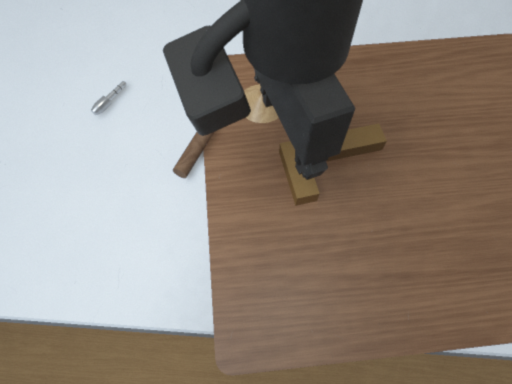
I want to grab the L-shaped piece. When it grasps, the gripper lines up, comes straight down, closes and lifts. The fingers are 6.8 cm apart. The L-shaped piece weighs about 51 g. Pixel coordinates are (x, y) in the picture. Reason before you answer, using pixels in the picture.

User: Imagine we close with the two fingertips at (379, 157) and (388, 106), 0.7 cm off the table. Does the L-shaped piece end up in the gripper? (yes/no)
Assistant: Way in: clear.
The fingers overlap it by 1.0 cm from their tips.
They only catch its edge, so the first finger pushes it aside.
Answer: no
